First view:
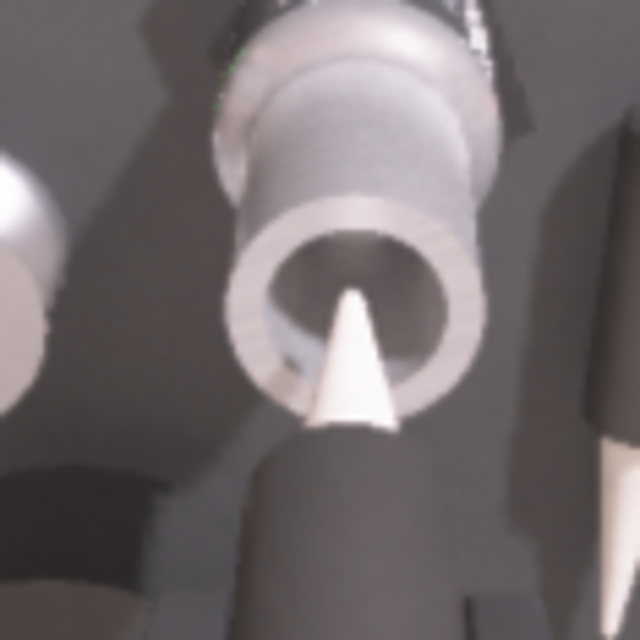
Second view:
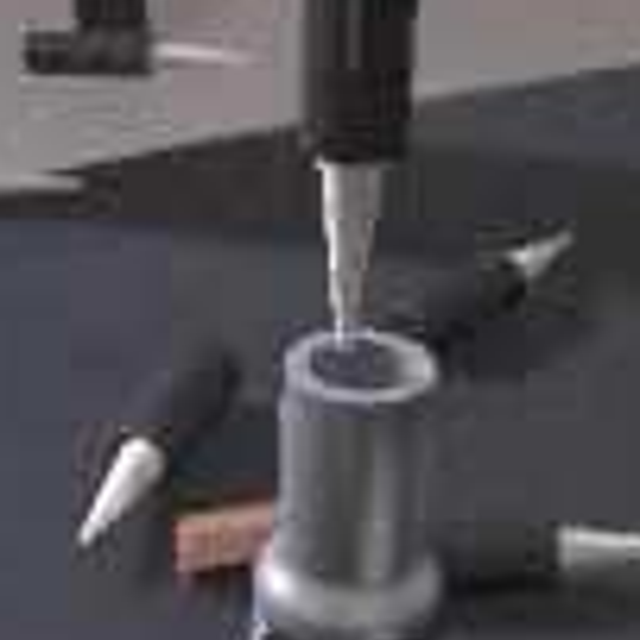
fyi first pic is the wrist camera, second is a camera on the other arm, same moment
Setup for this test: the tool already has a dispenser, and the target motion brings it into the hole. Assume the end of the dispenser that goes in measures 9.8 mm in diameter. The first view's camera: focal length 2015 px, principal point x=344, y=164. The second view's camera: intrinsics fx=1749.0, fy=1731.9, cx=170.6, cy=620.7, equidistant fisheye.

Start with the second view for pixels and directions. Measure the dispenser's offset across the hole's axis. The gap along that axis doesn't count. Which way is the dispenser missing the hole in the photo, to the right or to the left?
It's missing it to the left.
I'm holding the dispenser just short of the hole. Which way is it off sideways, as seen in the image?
Left.
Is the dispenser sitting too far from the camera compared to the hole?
No
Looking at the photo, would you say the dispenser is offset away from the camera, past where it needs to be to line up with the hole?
No
